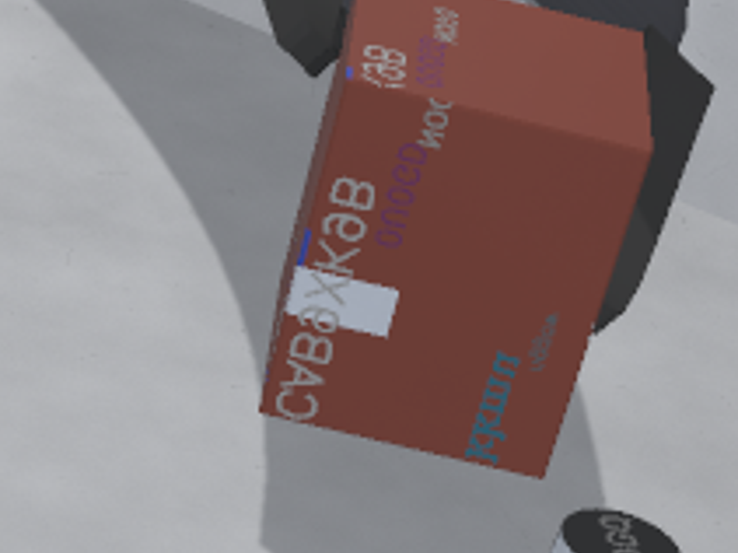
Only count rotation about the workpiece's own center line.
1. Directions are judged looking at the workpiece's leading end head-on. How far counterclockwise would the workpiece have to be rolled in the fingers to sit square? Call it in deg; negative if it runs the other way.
-31

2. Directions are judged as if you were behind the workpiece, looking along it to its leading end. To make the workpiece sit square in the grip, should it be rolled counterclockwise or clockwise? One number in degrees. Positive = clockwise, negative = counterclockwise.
-31
